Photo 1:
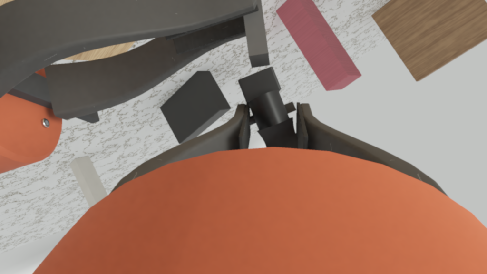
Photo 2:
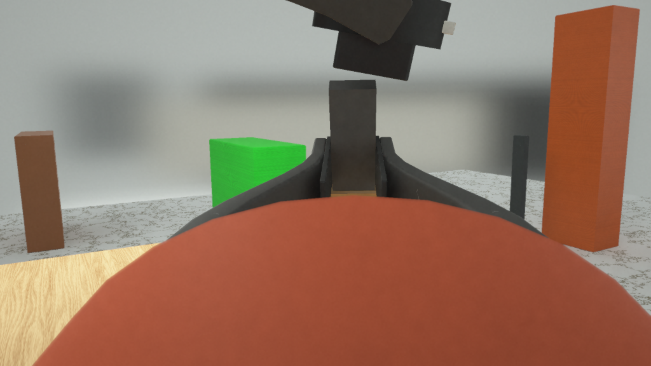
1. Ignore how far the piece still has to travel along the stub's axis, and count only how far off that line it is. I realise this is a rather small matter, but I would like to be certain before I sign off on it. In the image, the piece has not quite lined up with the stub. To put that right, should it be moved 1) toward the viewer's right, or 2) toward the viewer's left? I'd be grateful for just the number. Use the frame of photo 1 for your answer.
1
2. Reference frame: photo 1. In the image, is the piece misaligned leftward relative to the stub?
Yes
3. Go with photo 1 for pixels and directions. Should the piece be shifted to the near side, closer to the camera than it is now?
Yes
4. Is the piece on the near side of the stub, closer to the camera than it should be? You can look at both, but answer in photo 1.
No
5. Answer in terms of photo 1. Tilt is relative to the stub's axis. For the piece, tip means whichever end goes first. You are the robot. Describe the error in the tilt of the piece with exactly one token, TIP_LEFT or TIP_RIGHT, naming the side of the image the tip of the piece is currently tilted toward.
TIP_LEFT
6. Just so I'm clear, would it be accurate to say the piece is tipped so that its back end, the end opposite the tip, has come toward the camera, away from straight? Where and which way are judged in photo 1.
No
